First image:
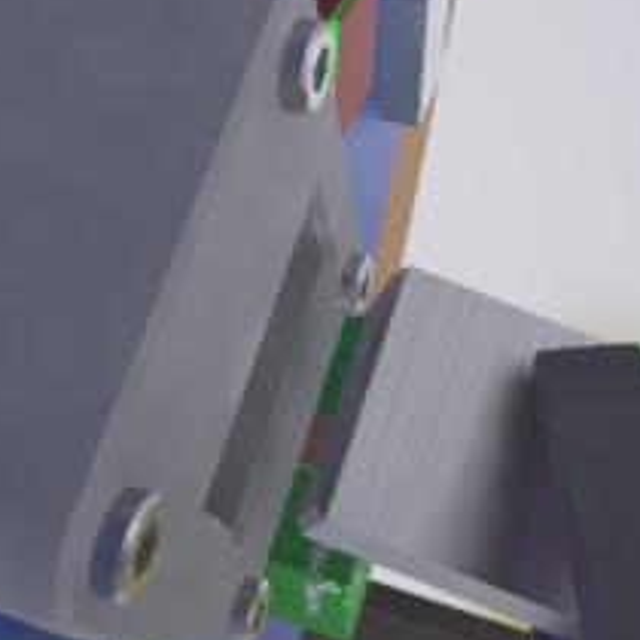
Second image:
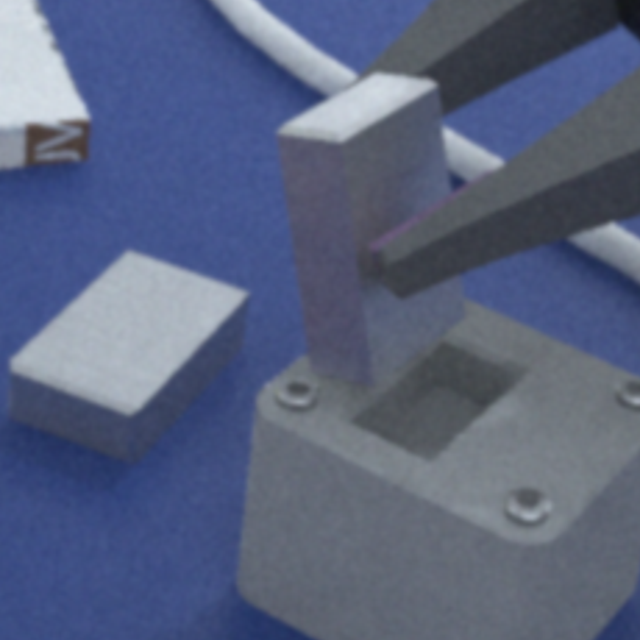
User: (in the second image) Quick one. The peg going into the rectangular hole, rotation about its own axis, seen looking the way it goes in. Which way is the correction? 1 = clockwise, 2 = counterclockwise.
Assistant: 2
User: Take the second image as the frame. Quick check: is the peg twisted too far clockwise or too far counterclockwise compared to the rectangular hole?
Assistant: clockwise
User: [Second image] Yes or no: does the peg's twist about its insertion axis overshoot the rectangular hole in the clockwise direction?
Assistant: Yes
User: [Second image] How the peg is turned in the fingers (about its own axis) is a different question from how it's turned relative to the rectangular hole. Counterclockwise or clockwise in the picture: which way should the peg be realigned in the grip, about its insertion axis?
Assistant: clockwise
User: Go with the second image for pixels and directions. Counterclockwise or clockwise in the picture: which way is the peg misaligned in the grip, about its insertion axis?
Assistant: counterclockwise
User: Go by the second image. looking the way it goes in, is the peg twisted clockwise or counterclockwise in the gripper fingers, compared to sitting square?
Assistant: counterclockwise
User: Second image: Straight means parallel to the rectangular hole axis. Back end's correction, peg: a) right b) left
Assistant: a
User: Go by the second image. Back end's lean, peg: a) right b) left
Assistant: b
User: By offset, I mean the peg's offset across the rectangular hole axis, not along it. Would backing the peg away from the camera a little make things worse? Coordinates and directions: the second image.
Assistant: Yes
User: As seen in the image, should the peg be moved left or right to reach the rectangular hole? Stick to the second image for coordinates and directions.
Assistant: Right
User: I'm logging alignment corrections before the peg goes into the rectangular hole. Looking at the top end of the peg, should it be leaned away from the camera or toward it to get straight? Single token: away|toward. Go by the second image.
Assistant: toward
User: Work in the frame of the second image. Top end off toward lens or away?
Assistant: away
